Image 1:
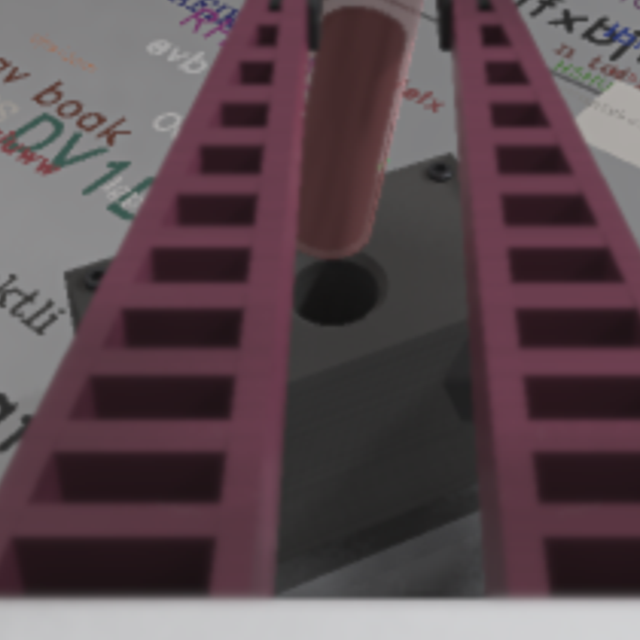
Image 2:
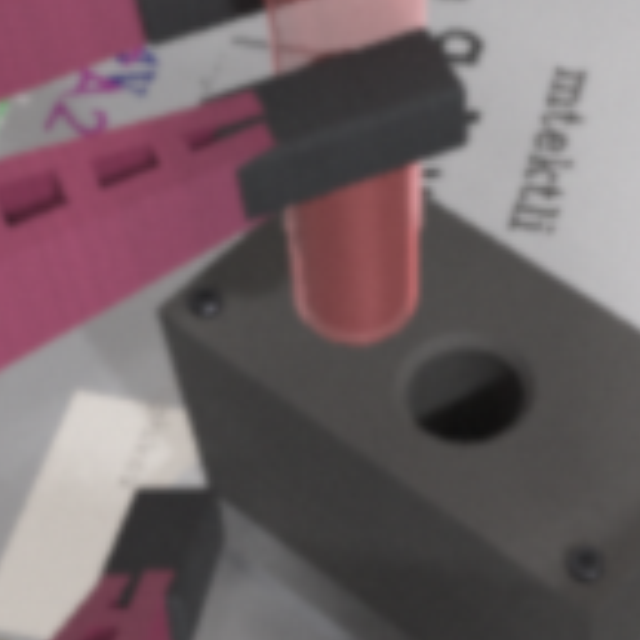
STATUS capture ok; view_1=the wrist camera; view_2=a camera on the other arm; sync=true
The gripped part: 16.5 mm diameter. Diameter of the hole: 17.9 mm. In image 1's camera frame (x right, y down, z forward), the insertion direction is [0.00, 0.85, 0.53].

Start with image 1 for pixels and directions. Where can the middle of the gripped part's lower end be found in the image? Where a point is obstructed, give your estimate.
[323, 228]
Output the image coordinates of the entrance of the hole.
[333, 285]
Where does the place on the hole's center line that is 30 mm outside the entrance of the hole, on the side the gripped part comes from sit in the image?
[330, 167]
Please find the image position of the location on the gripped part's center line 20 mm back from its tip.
[341, 141]
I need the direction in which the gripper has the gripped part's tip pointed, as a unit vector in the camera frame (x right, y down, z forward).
[-0.17, 0.84, 0.52]
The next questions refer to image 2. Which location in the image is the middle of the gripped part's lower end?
[355, 294]
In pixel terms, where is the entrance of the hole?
[464, 387]
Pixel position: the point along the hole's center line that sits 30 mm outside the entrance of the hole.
[456, 256]
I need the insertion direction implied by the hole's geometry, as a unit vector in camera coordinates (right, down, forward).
[-0.02, 0.53, 0.85]
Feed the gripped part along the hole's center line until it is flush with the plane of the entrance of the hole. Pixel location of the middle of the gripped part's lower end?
[373, 418]
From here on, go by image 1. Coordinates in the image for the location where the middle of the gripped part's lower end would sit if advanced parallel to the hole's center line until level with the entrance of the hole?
[326, 343]
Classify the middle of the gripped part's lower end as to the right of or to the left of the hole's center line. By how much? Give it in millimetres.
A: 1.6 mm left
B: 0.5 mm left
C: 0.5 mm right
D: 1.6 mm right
A
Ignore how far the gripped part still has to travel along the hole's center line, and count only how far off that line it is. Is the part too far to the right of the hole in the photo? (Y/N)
N
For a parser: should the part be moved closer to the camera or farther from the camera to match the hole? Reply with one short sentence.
It should be moved farther from the camera.
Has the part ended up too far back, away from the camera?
No
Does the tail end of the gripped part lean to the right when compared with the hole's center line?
Yes
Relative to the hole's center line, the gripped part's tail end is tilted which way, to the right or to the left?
Right
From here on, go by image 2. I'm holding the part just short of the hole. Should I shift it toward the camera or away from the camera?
I should shift it away from the camera.
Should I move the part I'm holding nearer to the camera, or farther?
I should move it farther.
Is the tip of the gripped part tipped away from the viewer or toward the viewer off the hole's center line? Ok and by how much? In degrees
9° away
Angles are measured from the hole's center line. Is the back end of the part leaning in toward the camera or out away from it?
toward
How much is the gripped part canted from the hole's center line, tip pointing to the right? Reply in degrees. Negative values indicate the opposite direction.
-3
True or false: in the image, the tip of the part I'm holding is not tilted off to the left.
False
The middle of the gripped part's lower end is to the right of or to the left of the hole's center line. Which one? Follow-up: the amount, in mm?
14.1 mm left
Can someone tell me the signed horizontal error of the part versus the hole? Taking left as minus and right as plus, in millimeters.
-14.1 mm
